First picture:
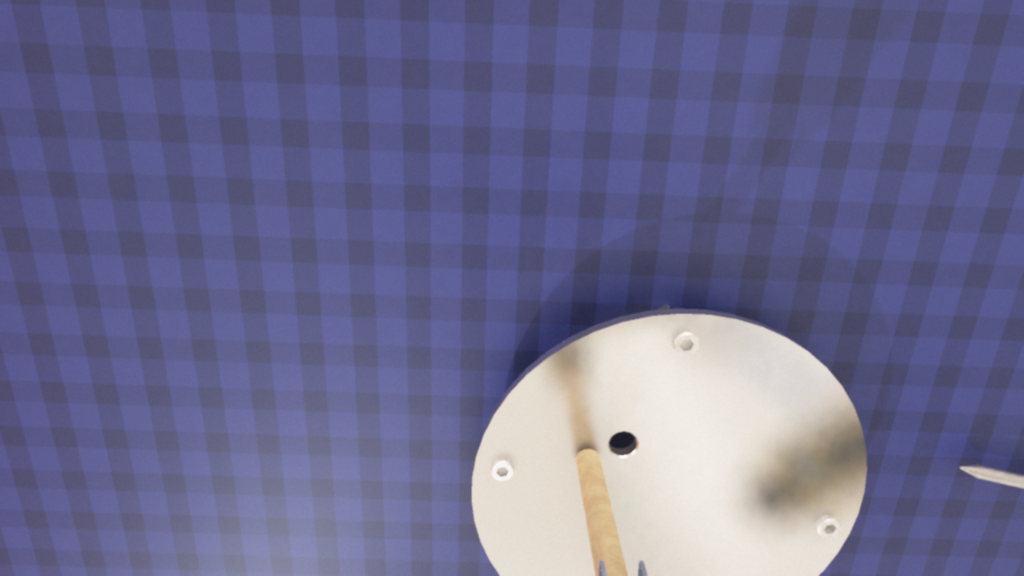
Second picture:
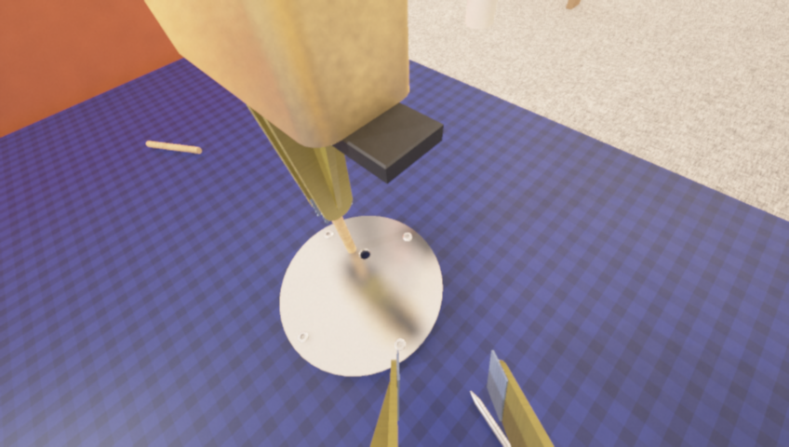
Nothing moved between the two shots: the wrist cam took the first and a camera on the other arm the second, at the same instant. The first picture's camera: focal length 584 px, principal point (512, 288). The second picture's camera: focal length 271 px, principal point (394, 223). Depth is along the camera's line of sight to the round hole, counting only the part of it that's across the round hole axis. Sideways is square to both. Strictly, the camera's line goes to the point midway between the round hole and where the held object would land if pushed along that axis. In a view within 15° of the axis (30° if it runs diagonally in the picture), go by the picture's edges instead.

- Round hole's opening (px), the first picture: (623, 444)
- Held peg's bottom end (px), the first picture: (587, 459)
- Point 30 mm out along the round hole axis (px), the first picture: (647, 521)
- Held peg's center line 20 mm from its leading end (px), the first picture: (598, 509)
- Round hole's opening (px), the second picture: (364, 254)
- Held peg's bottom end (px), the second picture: (351, 249)
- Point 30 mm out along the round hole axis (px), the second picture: (356, 233)
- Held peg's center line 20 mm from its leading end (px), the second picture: (345, 235)
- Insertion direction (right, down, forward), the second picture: [0.09, 0.54, 0.84]
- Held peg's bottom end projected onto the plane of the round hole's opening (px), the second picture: (352, 250)
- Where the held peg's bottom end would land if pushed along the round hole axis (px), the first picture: (587, 457)

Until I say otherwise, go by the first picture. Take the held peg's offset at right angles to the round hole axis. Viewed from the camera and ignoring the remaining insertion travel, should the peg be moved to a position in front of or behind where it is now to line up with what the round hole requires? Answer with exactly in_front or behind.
in_front

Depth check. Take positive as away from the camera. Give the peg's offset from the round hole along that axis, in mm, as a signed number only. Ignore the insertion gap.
+1.3
